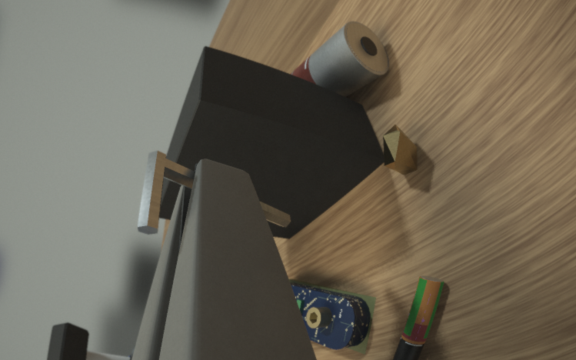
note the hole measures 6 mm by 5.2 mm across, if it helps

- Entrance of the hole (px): [313, 317]
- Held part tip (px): [285, 220]
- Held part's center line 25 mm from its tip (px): [238, 200]
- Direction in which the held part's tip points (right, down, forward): [0.77, 0.34, 0.54]
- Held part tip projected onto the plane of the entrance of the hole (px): [341, 231]
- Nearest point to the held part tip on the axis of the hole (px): [255, 319]
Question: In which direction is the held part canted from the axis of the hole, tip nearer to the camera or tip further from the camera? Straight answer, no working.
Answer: Further
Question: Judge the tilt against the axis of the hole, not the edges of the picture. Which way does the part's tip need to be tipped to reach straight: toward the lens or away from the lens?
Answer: Toward the lens, by 14°.
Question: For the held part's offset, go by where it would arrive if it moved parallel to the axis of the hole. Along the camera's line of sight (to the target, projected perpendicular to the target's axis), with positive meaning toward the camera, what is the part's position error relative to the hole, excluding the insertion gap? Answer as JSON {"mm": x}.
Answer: {"mm": 14}
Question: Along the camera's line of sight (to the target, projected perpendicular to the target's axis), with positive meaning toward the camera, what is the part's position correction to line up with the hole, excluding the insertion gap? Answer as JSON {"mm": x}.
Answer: {"mm": -14}
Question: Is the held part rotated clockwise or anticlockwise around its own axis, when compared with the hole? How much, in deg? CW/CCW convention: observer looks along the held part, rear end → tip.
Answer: Unclear from this view: probably between 17° anticlockwise and 46° anticlockwise. I'd look again from closer, or from another side.
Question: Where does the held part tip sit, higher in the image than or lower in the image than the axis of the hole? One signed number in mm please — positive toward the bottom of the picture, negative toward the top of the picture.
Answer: -41
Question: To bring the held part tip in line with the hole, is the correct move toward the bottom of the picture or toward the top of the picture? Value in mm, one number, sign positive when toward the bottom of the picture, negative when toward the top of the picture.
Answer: +41
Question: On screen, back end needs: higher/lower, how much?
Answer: Lower, 5°
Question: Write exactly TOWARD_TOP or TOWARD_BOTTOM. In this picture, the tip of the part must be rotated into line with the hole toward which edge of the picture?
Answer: TOWARD_TOP
